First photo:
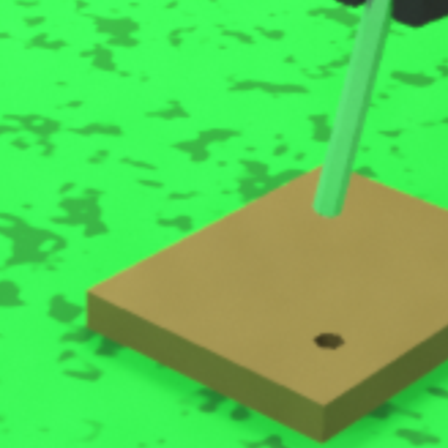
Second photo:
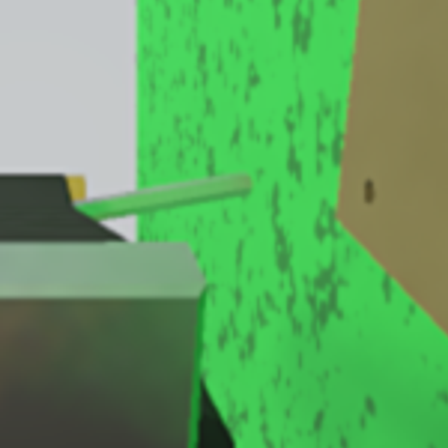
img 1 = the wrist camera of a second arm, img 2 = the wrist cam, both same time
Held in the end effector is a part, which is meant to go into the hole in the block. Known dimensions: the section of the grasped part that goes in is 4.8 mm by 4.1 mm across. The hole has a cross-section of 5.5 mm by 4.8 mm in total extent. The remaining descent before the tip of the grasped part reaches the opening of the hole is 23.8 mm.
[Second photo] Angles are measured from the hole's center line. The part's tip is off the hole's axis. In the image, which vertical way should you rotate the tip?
Down
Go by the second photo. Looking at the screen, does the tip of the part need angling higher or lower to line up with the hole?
Lower
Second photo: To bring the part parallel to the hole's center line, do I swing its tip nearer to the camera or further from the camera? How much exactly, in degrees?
5° nearer
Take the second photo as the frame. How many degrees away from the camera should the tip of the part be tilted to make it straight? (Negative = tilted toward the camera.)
-5°
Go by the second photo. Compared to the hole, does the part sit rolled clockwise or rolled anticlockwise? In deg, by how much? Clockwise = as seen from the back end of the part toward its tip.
Hard to tell from this view: probably between 11° clockwise and 27° anticlockwise. I'd look again from closer, or from another side.
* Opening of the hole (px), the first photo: [329, 340]
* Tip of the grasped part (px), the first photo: [326, 212]
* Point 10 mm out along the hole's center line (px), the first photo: [331, 289]
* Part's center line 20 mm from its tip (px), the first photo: [354, 101]
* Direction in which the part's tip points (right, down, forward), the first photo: [-0.20, 0.85, 0.49]
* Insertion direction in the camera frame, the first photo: [-0.01, 0.86, 0.52]
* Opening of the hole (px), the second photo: [369, 191]
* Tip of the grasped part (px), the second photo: [248, 182]
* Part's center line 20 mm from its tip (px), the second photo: [149, 200]
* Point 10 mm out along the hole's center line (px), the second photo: [318, 192]
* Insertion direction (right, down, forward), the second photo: [1.00, 0.00, 0.02]
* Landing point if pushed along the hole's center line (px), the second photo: [370, 182]
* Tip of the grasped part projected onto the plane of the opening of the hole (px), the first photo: [320, 336]
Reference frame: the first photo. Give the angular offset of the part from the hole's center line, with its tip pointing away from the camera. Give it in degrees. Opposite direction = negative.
-2
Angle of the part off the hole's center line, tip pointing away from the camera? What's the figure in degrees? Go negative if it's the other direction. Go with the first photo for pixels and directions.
-2
